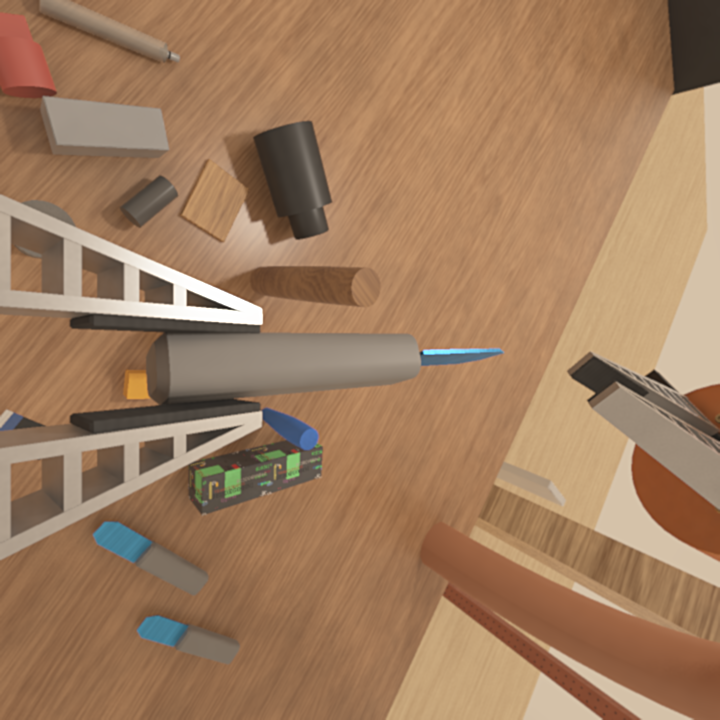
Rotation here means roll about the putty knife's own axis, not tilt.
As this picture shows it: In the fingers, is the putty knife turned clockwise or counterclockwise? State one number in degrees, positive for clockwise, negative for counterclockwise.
-14.4

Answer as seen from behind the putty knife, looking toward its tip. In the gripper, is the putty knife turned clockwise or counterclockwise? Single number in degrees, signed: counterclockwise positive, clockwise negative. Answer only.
14.4

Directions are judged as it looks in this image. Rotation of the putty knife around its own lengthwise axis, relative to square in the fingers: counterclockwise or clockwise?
Counterclockwise

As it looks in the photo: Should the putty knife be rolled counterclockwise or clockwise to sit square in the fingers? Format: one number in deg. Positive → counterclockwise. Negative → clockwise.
-14.4
